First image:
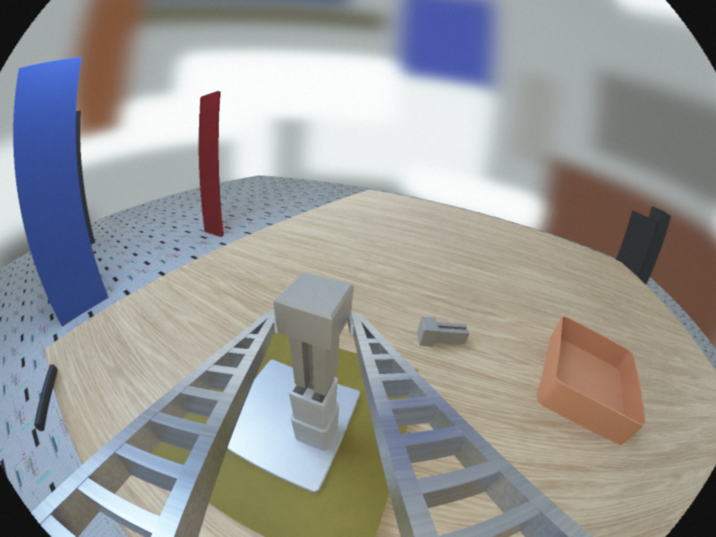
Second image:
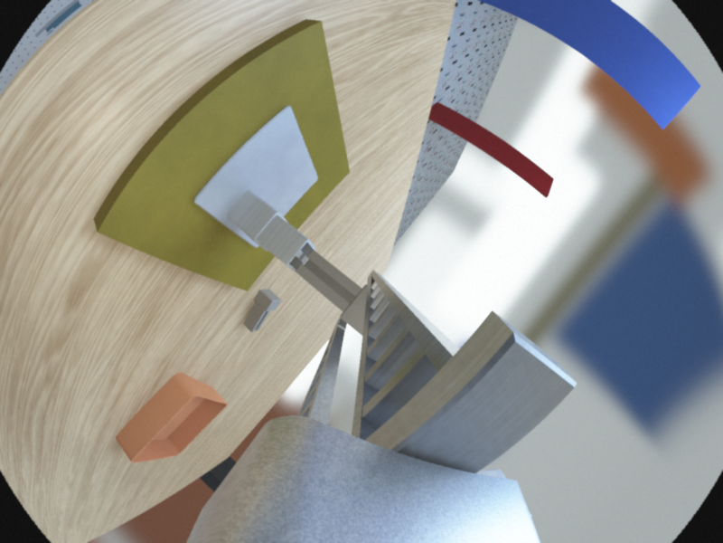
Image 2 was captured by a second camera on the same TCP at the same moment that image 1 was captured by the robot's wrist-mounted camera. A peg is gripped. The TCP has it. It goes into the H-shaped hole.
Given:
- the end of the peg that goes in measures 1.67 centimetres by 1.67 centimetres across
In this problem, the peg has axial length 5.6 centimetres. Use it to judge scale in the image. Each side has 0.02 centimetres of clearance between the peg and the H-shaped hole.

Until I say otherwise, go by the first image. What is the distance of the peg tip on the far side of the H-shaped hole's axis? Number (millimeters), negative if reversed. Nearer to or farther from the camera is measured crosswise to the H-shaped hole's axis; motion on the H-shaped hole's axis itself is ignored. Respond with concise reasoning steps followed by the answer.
The first image: tip at [316, 379], H-shaped hole at [313, 385]
The second image: tip at [306, 263], H-shaped hole at [302, 256]
Let g be the gap along the axis, d the offset away from the first image's camera, and s the offset to the right in the first image
s ≈ 1.6 mm
In the first image it looks 3.4 mm out along the axis: 0.58 g + 0.81 d - 0.01 s = 3.4
In the second image it looks 4.8 mm out along the axis: 0.92 g + 0.36 d + 0.16 s = 4.8
Solving: g = 4.6 mm, d = 0.9 mm
Final answer: 0.9
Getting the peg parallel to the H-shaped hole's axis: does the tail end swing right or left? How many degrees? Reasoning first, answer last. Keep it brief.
Tip at [316, 379]
50 mm back along its center line: [315, 303]
If it were straight, that would be at [315, 302]
The difference has a component of 0.1 px right
At about 2.53 px/mm, that's 0.1 / 2.53 = 0.0 mm
Its tail end leans asin(0.0 / 50) = 0° that way
Final answer: 0°
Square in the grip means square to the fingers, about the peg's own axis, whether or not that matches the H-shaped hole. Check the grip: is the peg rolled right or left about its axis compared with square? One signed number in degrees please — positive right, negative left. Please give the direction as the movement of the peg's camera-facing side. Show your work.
Across its tip, its midline runs from [303, 374] to [329, 383]
Square in the fingers, that would run from [302, 378] to [330, 379]
So it's rolled about 22° left
Final answer: -22
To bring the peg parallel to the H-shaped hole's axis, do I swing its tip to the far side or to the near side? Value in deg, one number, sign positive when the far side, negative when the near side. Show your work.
If it were straight, the peg would be seen about 37° from end-on
It's seen about 36° from end-on
Its tail end leans 37 - 36 = 1° to the near side, so its tip points to the far side
Final answer: -1
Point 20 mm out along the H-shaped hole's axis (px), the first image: [312, 361]
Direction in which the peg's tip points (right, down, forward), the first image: [-0.10, 0.87, 0.48]
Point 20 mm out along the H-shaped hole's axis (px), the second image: [326, 276]
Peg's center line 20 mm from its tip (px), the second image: [330, 282]
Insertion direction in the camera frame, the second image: [-0.78, -0.60, 0.19]
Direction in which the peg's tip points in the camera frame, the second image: [-0.77, -0.60, 0.21]
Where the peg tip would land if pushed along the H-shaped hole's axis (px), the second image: [301, 258]
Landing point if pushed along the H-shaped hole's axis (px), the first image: [316, 384]
